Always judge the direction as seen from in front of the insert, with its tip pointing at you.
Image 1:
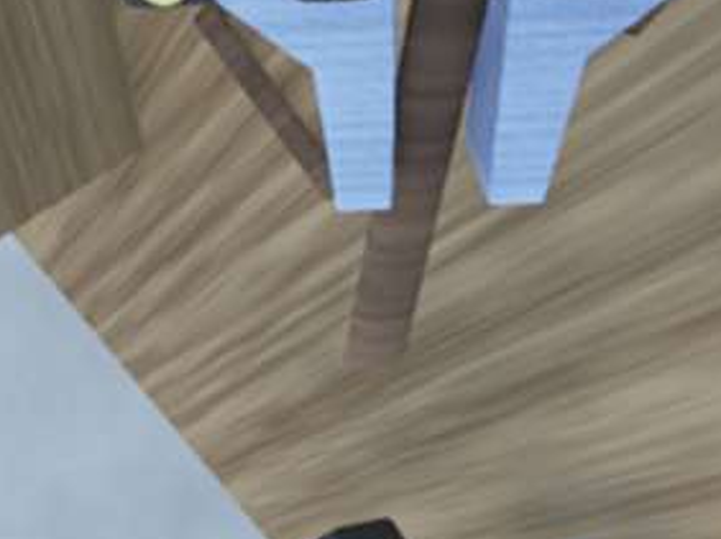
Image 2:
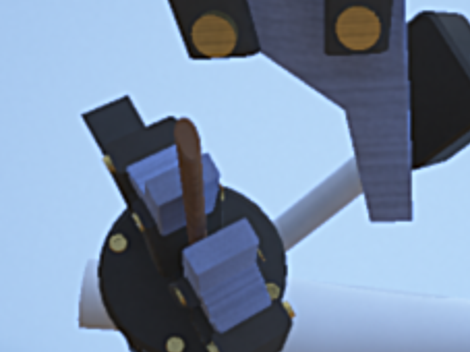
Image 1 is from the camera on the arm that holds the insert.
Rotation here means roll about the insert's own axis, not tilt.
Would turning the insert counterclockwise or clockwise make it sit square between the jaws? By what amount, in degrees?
counterclockwise, 17°
